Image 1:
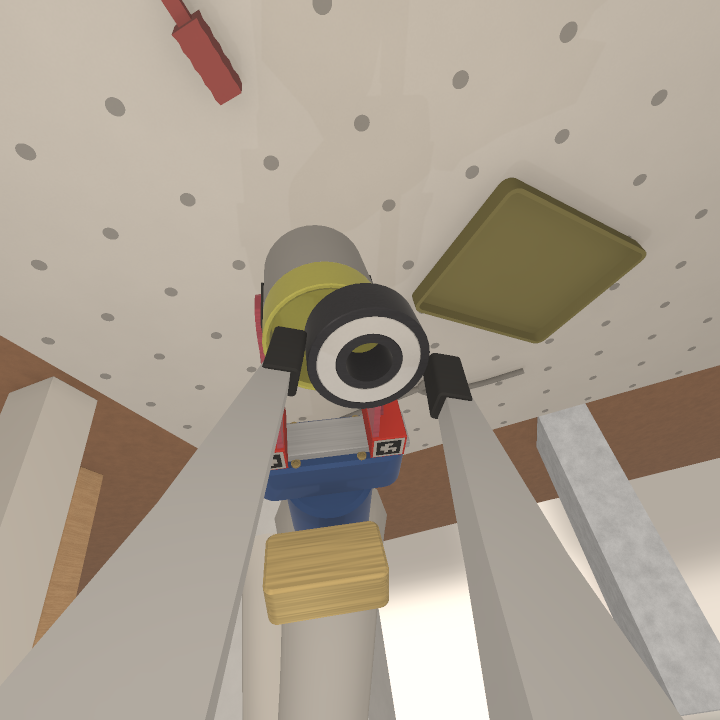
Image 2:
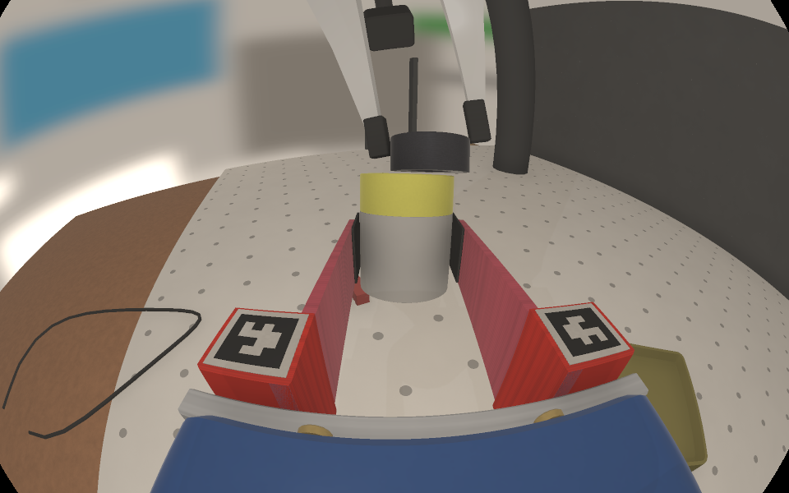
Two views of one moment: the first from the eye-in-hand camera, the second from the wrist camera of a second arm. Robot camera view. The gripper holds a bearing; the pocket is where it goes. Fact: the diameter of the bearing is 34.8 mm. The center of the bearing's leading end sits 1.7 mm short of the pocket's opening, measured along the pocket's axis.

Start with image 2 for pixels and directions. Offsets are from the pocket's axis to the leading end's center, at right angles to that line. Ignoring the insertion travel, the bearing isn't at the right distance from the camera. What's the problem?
It's too far from the camera.
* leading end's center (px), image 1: (360, 334)
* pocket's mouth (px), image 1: (328, 342)
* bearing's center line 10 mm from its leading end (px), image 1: (366, 353)
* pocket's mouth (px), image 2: (407, 174)
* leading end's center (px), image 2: (429, 171)
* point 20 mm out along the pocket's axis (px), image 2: (408, 128)
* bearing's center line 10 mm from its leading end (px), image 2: (430, 148)
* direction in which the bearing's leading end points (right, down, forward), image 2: [-0.01, 0.98, 0.21]
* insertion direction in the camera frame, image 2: [-0.02, 0.97, 0.23]
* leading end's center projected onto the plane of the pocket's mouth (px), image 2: (429, 174)
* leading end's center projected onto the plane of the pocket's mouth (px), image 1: (360, 331)

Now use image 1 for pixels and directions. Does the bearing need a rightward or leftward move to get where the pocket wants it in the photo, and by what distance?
Leftward, 10 mm

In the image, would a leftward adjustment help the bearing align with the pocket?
Yes

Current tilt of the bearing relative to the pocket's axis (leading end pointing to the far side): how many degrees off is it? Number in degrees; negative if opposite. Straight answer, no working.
1.1

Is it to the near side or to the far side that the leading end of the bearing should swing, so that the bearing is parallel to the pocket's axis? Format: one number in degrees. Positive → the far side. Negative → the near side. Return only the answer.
-1.1
